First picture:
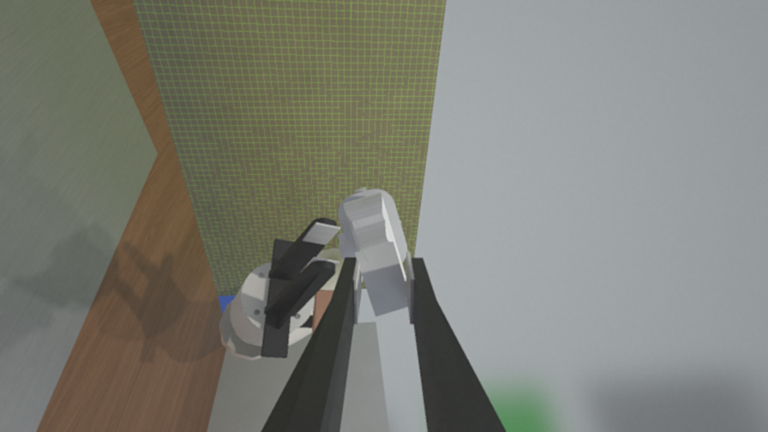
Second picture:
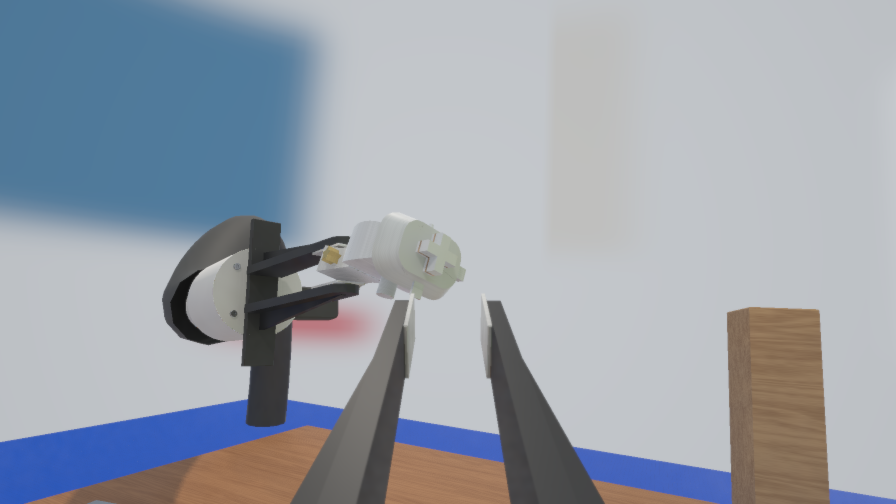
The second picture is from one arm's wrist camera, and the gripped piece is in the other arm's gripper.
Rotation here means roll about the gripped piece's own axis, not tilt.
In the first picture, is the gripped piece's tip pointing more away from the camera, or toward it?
Away
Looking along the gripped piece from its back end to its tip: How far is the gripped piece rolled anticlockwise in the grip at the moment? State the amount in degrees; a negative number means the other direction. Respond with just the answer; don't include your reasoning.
16
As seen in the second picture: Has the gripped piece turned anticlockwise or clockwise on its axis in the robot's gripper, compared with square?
Clockwise
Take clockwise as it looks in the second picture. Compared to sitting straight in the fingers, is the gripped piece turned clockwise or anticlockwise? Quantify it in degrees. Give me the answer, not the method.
Clockwise, 16°
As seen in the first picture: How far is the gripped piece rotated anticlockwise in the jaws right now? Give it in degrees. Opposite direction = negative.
16
